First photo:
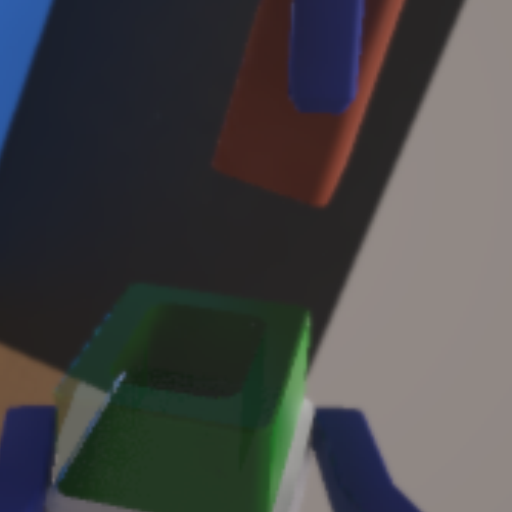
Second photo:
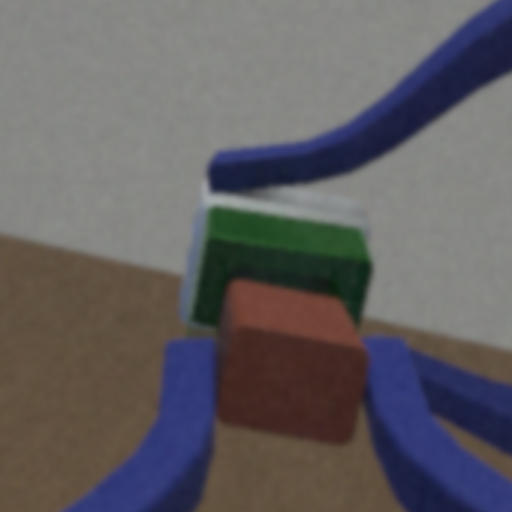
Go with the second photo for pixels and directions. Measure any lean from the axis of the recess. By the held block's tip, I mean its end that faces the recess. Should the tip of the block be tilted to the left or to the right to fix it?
The tip should be tilted to the right.
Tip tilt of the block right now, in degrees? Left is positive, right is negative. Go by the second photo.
+2°
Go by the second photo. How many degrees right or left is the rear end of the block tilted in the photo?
2° right.
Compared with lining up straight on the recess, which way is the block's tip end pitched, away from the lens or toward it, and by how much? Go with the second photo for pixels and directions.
Away from the lens, 14°
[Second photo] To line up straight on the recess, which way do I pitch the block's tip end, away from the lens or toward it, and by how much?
Toward the lens, 14°
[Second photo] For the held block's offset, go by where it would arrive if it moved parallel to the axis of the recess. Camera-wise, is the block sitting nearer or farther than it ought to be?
nearer
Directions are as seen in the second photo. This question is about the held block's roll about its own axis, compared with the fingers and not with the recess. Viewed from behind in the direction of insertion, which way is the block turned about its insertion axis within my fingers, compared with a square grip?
Clockwise
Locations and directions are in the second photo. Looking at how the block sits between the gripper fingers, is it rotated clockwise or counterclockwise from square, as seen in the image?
Clockwise
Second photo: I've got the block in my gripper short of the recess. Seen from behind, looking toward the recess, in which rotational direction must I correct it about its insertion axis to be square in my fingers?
Counter-clockwise
